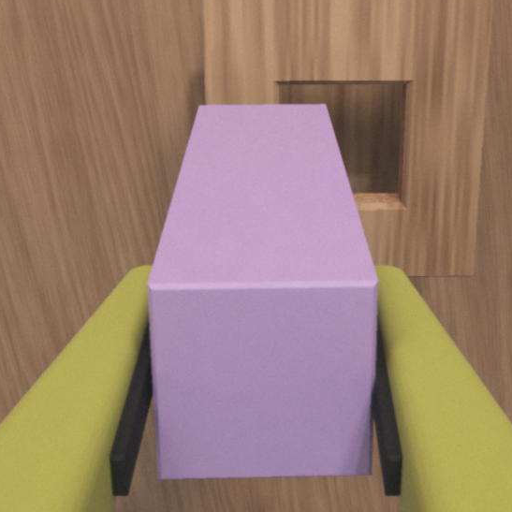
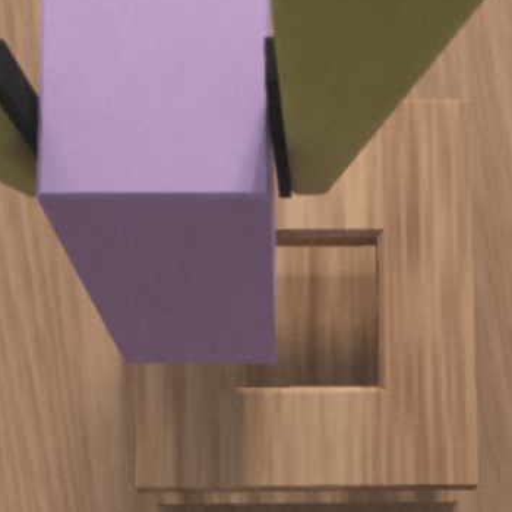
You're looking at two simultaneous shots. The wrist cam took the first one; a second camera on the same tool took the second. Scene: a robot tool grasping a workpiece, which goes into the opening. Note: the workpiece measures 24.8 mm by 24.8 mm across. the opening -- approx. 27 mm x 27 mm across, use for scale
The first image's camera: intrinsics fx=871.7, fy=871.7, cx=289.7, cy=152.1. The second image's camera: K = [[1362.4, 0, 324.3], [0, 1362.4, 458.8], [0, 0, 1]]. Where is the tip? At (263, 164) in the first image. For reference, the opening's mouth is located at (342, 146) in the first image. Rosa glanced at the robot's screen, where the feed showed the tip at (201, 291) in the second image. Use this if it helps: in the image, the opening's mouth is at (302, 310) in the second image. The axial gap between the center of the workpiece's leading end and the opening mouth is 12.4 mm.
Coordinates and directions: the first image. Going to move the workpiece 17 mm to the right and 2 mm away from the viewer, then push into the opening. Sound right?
Yes. It's already straight, so go ahead.
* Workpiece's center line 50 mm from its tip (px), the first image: (263, 267)
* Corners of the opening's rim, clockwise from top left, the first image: (279, 86), (407, 85), (402, 204), (279, 205)
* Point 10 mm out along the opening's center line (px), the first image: (345, 162)
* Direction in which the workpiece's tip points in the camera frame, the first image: [-0.03, -0.29, 0.96]
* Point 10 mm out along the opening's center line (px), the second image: (301, 297)
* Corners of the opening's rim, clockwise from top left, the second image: (225, 236), (377, 235), (379, 385), (225, 386)
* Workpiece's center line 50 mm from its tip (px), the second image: (177, 188)
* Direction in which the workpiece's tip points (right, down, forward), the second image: [-0.03, 0.15, 0.99]
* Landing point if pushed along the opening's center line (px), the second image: (206, 307)
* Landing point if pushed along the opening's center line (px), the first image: (264, 144)
